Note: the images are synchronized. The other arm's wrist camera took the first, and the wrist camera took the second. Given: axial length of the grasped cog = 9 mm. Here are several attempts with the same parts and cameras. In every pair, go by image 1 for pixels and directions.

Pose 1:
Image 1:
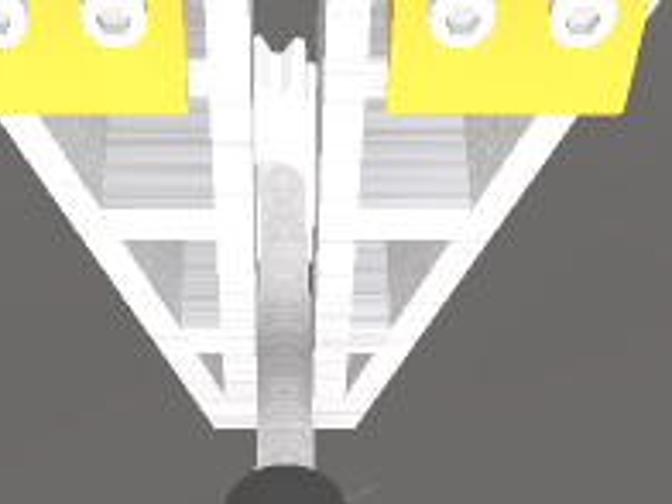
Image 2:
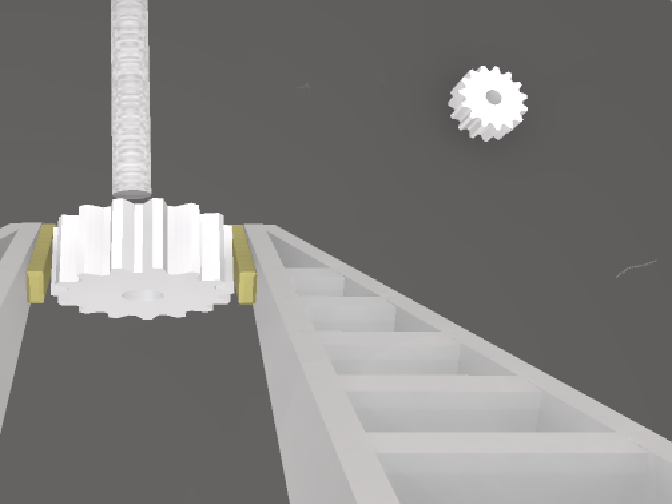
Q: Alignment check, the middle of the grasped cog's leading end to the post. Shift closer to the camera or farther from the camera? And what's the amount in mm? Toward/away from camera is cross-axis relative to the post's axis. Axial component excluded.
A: closer, 1 mm

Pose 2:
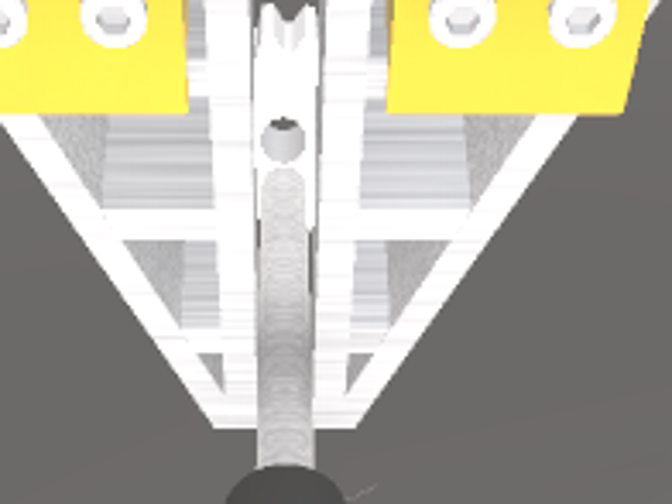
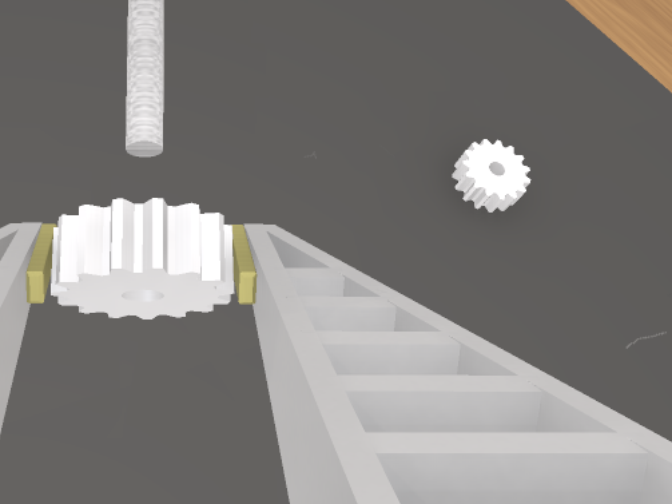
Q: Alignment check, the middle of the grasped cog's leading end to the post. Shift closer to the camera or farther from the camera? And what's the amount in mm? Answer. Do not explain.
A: 0 mm

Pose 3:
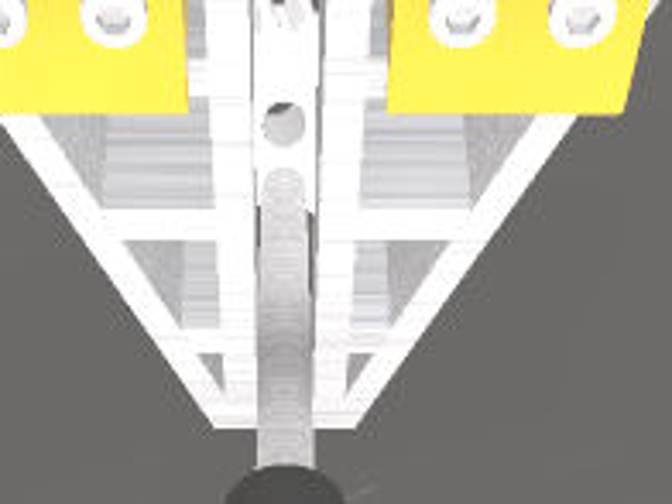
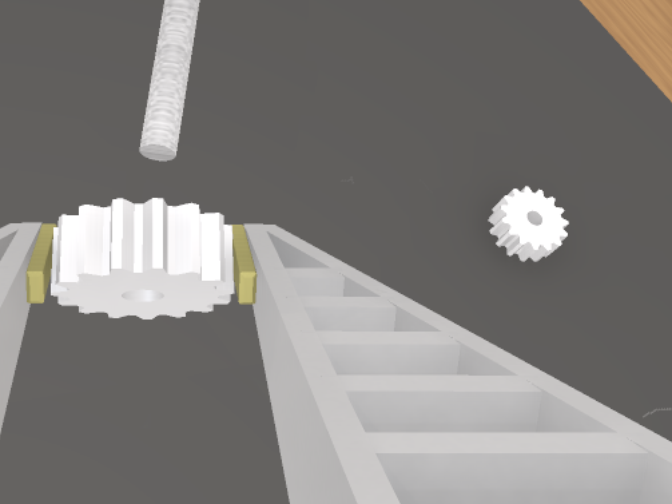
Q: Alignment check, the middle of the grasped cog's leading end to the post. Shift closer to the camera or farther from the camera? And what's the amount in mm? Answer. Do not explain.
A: farther, 2 mm

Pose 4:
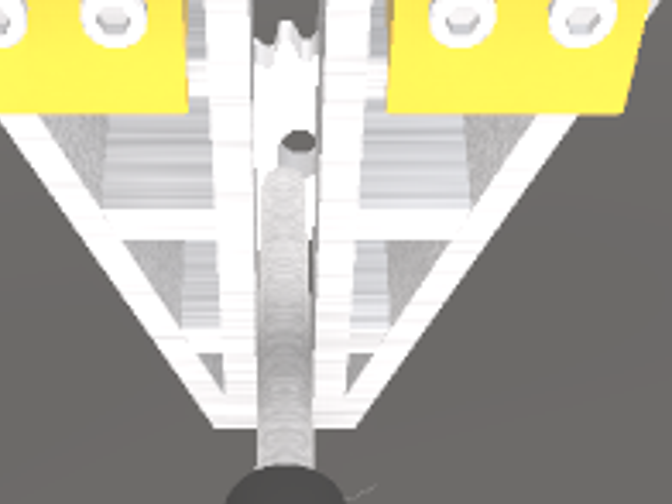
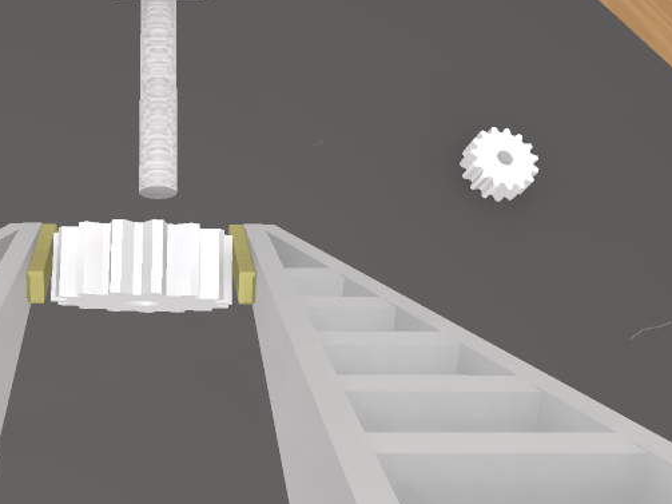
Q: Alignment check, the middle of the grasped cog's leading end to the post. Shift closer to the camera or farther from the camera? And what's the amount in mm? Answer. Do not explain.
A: farther, 1 mm

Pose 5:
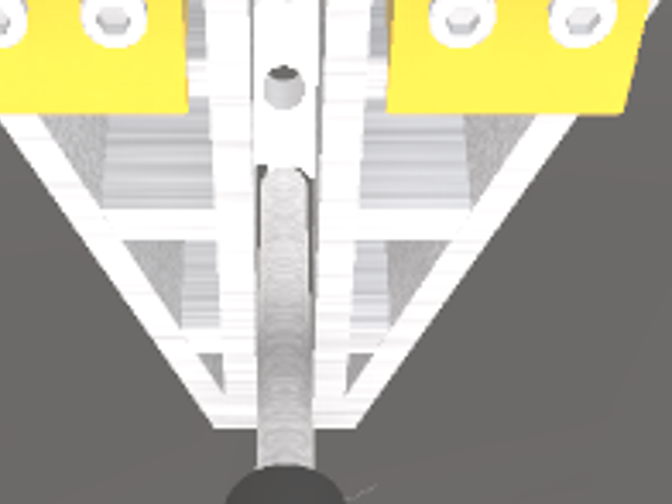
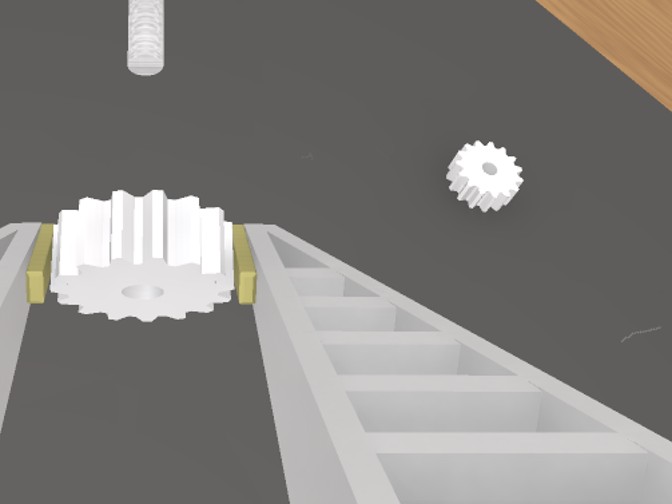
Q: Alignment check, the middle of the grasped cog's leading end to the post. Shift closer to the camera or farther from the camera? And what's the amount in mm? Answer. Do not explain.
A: 0 mm
